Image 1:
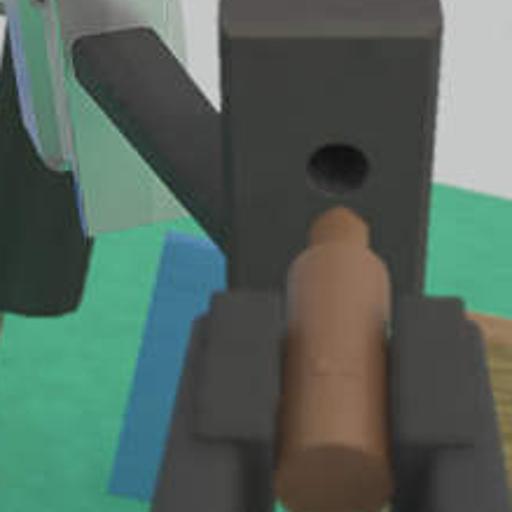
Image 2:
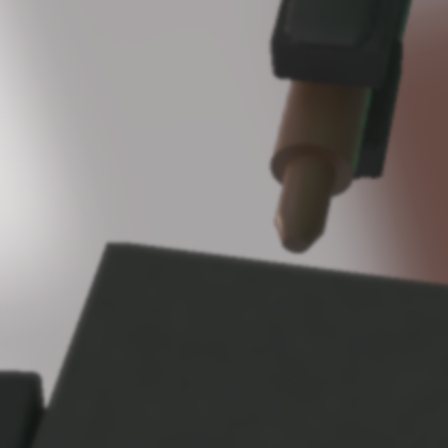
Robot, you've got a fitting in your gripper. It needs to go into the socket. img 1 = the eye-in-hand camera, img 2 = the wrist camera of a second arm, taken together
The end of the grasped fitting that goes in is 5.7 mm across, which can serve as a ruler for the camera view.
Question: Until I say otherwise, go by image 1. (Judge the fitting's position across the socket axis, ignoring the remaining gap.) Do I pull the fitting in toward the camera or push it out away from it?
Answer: Push it out away from the camera, 1.4 mm.
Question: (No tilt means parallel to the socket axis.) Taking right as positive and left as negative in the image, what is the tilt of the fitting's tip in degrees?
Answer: 3°
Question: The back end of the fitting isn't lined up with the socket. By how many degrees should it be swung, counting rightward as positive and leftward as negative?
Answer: +3°
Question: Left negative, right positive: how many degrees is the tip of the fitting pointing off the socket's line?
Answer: 3°
